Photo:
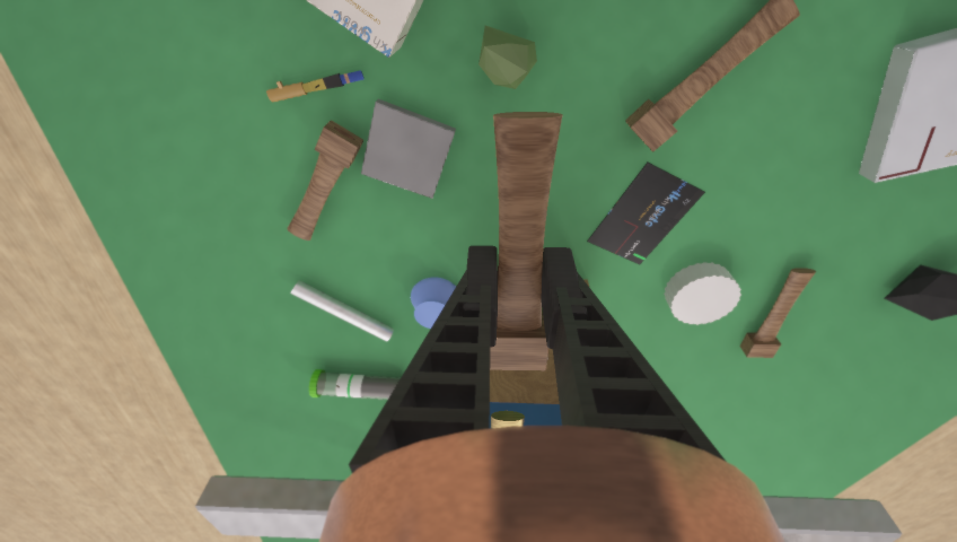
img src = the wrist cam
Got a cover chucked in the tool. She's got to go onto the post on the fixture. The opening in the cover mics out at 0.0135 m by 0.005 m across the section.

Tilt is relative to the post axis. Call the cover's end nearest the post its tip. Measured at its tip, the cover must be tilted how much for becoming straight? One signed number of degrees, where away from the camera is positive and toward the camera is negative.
+2°

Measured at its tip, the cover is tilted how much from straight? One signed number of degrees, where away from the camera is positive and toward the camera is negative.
-2°

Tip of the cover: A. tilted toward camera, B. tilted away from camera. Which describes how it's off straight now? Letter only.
A

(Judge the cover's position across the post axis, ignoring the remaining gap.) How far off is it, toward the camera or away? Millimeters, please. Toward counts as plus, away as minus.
-8 mm

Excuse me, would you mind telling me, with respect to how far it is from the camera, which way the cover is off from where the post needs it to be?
Too far from the camera

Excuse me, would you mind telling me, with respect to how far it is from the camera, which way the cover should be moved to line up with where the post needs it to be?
Nearer the camera

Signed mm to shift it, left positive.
1 mm

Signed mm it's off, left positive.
-1 mm
